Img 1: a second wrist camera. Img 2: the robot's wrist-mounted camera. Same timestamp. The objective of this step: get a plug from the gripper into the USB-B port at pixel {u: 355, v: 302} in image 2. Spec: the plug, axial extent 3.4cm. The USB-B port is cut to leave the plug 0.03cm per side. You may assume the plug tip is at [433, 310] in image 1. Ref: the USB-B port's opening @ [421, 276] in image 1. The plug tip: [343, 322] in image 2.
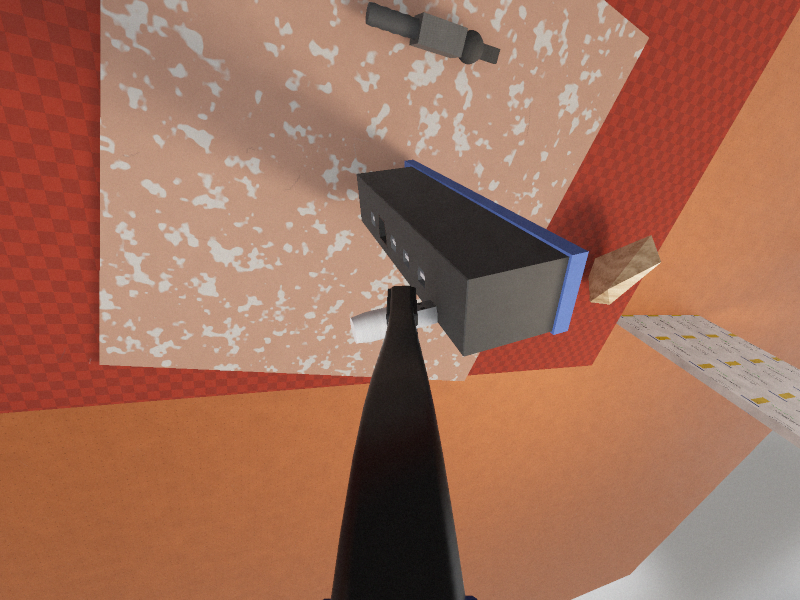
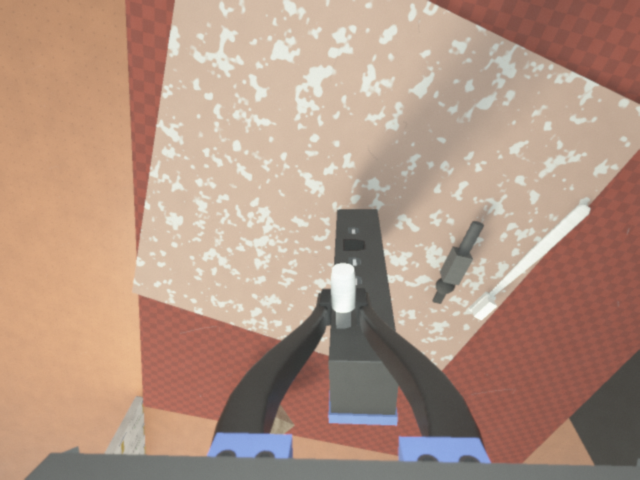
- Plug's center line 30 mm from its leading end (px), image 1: [363, 328]
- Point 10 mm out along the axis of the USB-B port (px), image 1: [399, 281]
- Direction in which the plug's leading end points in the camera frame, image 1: [0.94, -0.22, 0.26]
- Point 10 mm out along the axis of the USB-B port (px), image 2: [355, 288]
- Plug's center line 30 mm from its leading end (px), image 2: [343, 276]
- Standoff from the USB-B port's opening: 1.6 mm
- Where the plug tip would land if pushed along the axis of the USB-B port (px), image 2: [343, 325]
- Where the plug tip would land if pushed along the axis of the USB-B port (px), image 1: [437, 309]

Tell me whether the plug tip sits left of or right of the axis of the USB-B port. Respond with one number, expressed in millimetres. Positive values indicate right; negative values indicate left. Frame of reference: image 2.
-6.4

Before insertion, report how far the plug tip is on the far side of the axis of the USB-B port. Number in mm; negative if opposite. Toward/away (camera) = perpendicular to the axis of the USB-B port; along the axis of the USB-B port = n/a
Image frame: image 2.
-17.4

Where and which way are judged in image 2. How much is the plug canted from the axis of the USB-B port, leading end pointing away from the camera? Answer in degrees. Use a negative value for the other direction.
+0.8
